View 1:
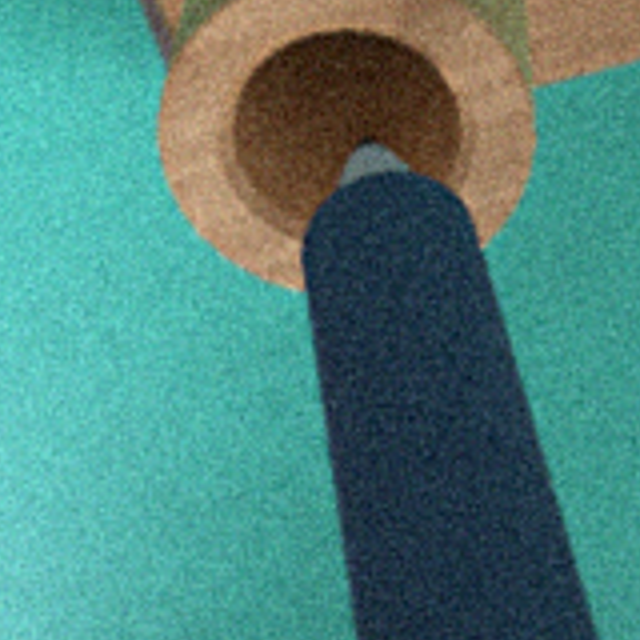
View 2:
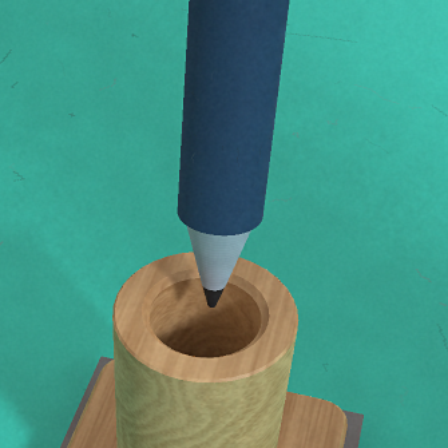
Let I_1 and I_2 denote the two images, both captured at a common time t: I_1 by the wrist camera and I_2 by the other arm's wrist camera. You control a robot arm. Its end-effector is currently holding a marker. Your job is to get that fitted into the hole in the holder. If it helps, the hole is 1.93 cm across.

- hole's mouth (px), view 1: (346, 138)
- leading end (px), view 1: (365, 142)
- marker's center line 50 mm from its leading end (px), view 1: (446, 504)
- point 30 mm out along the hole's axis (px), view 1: (329, 352)
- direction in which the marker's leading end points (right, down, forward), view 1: [-0.15, -0.30, 0.94]
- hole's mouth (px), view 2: (205, 311)
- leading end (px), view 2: (211, 305)
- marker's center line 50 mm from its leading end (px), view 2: (238, 9)
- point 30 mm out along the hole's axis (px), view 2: (215, 165)
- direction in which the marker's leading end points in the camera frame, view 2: [-0.02, 0.77, 0.64]
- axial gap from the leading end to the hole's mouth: 0.2 mm
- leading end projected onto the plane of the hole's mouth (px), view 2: (211, 306)
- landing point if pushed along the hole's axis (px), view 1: (366, 141)

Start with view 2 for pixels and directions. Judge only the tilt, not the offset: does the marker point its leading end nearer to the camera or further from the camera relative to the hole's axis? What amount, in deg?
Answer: nearer, 8°

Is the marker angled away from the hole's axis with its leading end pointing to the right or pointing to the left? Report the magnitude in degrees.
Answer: left, 1°

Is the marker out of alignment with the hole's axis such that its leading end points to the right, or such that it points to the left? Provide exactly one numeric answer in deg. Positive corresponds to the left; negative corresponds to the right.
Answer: +1

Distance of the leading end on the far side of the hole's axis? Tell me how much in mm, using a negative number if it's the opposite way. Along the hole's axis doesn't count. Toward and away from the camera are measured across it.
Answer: +1.3

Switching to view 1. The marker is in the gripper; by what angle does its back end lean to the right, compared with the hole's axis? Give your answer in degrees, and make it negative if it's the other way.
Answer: +7

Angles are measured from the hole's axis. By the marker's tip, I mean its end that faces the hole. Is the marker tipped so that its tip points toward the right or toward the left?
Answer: Its tip points toward the left.
